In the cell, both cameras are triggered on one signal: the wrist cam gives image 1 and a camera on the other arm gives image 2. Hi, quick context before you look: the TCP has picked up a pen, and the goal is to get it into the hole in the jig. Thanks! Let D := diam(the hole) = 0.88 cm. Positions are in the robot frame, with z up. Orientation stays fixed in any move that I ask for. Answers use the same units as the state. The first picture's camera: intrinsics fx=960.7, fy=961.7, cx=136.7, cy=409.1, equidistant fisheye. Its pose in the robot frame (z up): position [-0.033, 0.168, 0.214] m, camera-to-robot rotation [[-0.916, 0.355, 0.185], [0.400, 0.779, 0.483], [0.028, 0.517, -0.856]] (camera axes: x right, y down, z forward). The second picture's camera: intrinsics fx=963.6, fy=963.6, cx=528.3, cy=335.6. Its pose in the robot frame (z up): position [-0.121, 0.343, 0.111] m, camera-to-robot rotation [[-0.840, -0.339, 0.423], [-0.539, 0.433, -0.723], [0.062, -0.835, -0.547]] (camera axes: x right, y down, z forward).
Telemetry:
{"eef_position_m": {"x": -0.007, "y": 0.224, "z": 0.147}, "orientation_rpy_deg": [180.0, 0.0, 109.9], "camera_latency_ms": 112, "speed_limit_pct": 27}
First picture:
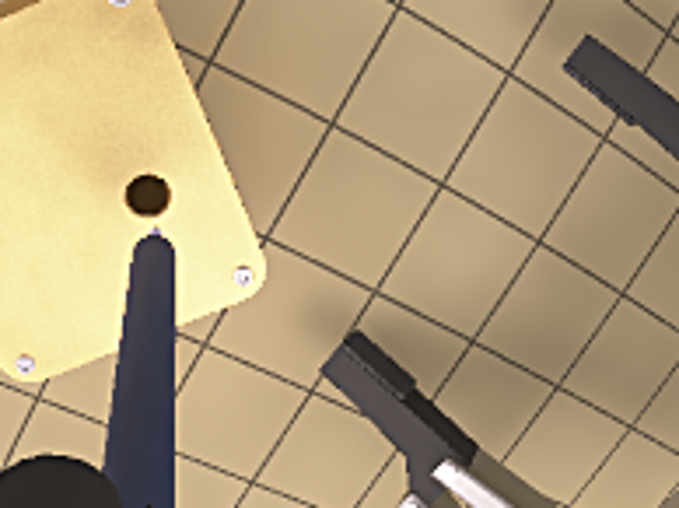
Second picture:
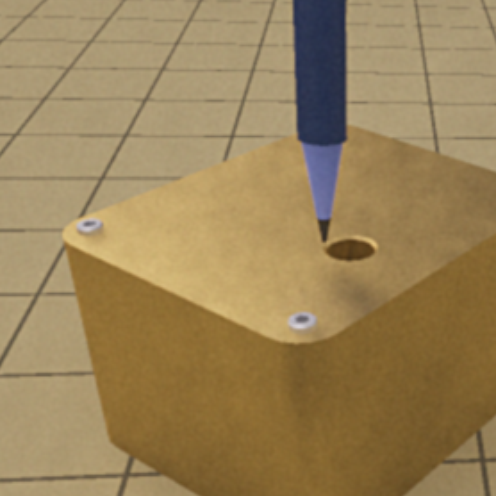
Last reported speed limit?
27%
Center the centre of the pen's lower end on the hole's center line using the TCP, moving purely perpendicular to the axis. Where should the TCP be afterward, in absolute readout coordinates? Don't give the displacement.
{"x": -0.008, "y": 0.218, "z": 0.147}
